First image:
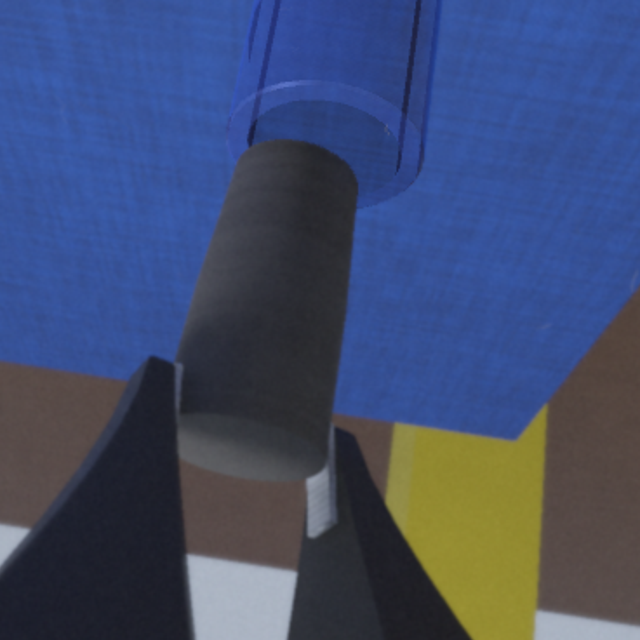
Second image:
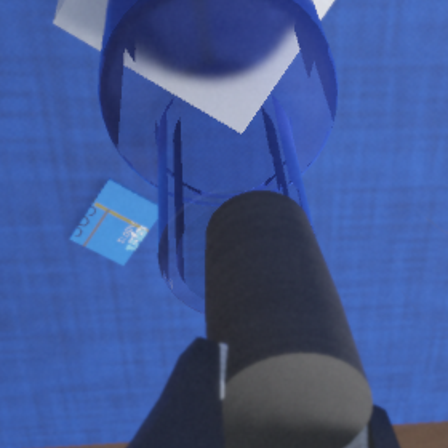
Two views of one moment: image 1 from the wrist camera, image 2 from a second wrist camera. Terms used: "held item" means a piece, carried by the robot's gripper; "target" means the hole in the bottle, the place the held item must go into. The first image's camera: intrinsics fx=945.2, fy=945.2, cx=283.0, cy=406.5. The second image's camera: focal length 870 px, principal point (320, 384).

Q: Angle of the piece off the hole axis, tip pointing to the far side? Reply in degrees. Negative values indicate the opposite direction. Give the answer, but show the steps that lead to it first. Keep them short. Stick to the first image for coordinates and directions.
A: Tip at (296, 180)
30 mm back along its center line: (257, 367)
If it were straight, that would be at (263, 370)
The difference has a component of 1.6 px to the near side
At about 3.11 px/mm, that's 1.6 / 3.11 = 0.5 mm
Its back end leans asin(0.5 / 30) = 1° that way, so its tip points to the far side
So: 1
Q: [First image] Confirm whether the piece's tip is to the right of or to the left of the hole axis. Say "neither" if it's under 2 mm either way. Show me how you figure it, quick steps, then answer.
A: Tip at (296, 180), hole at (323, 152)
Gap along the axis ≈ 1.4 mm
Pushed straight in, it lands at (298, 172)
Its miss has a component of 22.0 px left
Scale that way ≈ 7.12 px/mm
Offset = 22.0 / 7.12 = 3.1 mm
So: left
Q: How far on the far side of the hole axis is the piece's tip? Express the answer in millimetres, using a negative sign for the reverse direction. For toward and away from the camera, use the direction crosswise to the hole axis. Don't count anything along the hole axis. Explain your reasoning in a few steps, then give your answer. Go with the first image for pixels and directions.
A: The first image: tip at (296, 180), hole at (323, 152)
The second image: tip at (258, 236), hole at (238, 258)
Let g be the gap along the axis, d the offset away from the first image's camera, and s the offset to the right in the first image
s ≈ -3.1 mm
In the first image it looks 4.4 mm out along the axis: 0.8 g + 0.6 d + 0.01 s = 4.4
In the second image it looks -3.3 mm out along the axis: 0.57 g - 0.81 d - 0.09 s = -3.3
Solving: g = 1.5 mm, d = 5.4 mm
So: 5.4
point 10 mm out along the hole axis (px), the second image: (243, 293)
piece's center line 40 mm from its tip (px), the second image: (291, 405)
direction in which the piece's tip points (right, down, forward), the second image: [-0.16, -0.69, 0.70]
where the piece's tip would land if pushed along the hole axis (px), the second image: (257, 231)
